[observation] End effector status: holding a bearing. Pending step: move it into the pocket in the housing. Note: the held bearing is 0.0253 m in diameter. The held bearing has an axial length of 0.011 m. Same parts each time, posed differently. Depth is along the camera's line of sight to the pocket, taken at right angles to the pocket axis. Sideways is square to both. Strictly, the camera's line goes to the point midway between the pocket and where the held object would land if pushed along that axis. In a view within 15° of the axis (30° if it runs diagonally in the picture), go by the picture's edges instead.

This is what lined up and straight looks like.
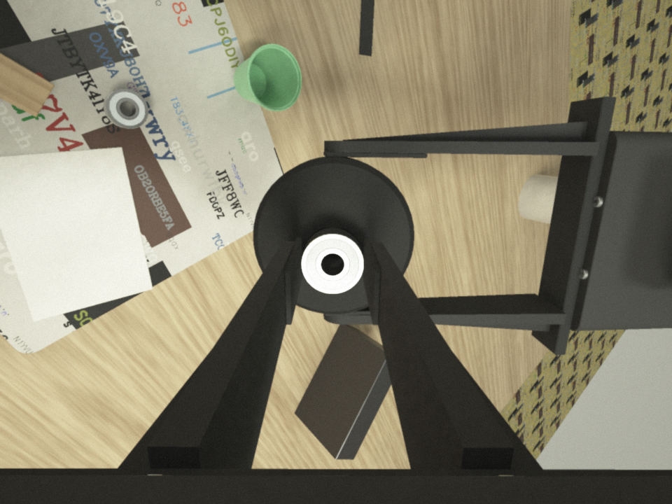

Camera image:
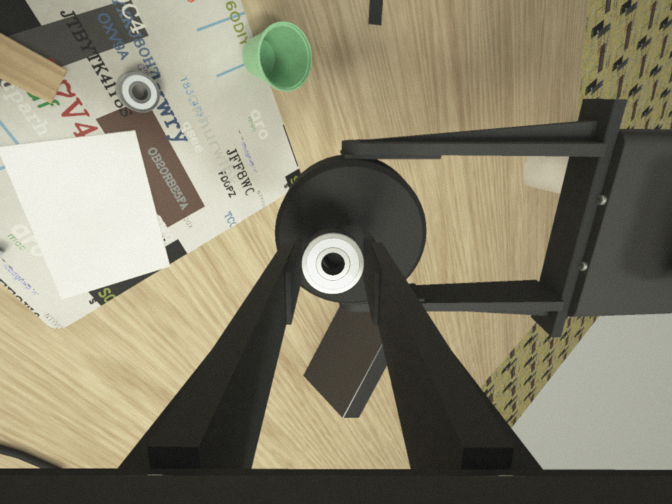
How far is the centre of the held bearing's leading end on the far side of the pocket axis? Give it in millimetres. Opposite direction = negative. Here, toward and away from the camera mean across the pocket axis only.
-3
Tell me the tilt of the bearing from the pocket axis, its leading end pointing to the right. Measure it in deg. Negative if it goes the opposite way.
-2
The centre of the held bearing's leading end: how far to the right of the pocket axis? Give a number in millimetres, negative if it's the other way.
-8
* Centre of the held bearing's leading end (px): (332, 257)
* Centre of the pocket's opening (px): (349, 251)
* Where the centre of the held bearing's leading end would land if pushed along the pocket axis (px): (332, 246)

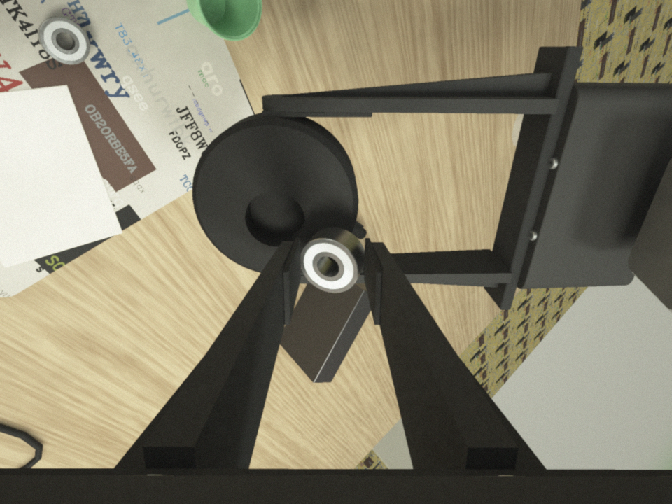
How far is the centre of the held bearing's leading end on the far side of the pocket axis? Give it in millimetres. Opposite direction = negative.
8
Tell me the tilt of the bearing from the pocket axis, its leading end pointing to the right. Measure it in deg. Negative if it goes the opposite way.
19
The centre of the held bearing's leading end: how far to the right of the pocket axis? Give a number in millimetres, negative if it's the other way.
28
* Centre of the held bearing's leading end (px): (337, 254)
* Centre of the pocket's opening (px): (275, 220)
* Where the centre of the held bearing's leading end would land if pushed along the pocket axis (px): (337, 246)

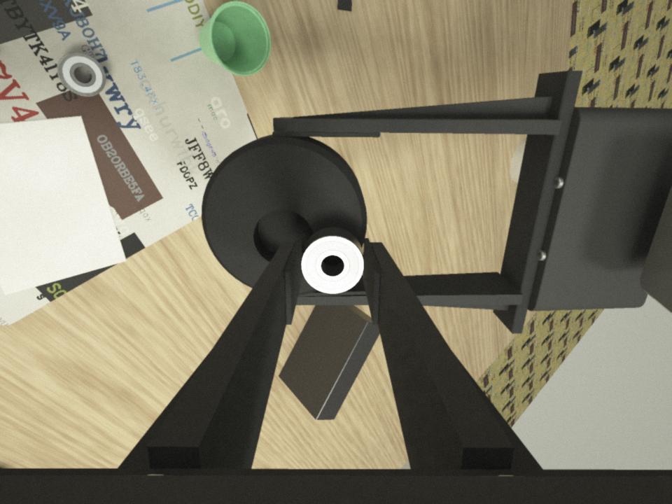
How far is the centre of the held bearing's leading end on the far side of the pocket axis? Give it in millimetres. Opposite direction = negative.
3
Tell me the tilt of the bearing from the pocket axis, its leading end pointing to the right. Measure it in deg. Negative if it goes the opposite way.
0
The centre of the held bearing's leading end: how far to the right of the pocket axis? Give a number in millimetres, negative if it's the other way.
22
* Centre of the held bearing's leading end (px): (332, 255)
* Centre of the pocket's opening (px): (283, 238)
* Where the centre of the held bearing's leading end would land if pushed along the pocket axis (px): (332, 253)

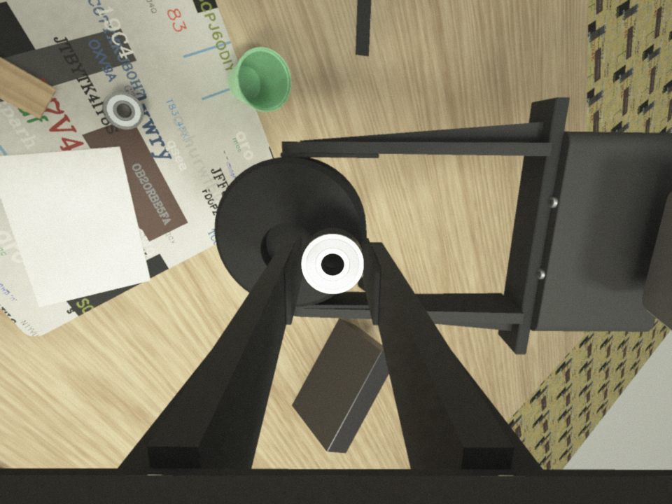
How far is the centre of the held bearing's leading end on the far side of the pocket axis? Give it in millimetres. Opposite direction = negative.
-9
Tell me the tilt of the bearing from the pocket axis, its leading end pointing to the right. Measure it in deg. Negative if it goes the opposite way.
-4
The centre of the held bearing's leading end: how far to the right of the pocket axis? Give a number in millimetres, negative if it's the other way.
19
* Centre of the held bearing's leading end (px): (332, 256)
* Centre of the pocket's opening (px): (288, 250)
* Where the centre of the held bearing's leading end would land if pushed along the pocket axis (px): (334, 250)

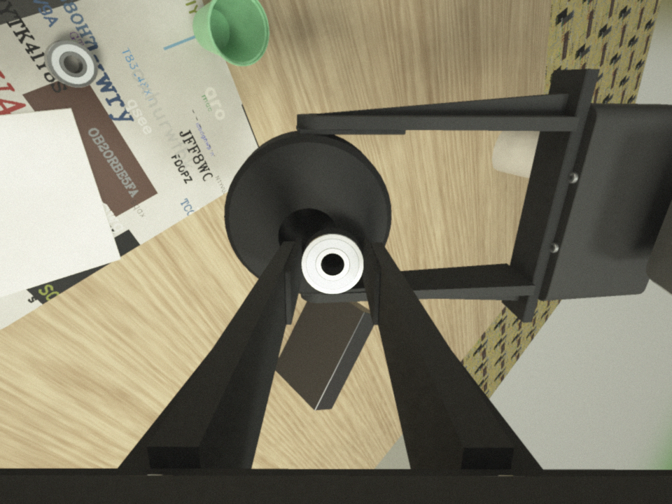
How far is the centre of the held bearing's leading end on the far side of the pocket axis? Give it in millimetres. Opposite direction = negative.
9
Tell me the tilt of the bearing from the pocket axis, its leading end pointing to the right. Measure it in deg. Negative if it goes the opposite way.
3
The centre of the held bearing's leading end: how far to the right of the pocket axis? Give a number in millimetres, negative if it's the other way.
9
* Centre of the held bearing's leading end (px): (332, 256)
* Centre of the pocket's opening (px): (308, 237)
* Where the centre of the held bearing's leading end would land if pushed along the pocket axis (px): (332, 254)

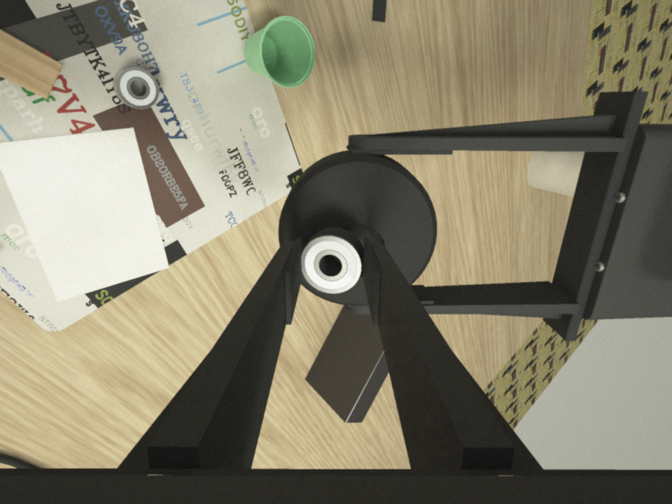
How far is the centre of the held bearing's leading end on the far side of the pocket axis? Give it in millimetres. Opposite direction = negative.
-1
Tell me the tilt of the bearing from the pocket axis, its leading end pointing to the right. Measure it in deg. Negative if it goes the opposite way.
10
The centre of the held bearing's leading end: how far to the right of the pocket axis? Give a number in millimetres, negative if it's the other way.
-9
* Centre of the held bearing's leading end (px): (335, 255)
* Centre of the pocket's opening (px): (356, 251)
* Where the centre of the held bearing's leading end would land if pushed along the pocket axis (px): (335, 250)

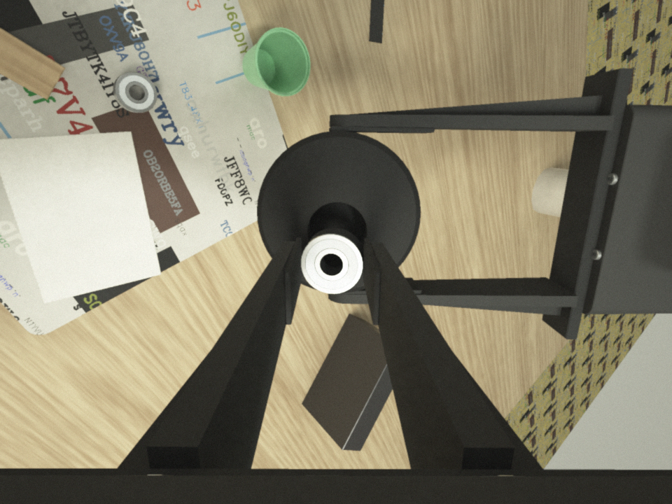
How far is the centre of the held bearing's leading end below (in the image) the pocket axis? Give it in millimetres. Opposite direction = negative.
10
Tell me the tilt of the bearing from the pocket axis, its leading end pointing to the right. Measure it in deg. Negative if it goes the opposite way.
5
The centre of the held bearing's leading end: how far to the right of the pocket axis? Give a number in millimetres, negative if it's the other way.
-1
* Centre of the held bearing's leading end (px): (334, 256)
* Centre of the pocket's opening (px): (337, 231)
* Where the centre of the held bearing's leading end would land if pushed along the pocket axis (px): (334, 254)
